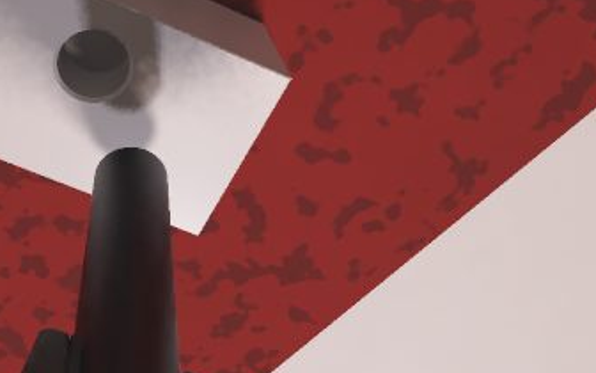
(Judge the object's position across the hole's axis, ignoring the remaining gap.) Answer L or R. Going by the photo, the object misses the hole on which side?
R
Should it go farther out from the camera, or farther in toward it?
Farther in toward the camera, 20.4 mm.
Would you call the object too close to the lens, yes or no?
No
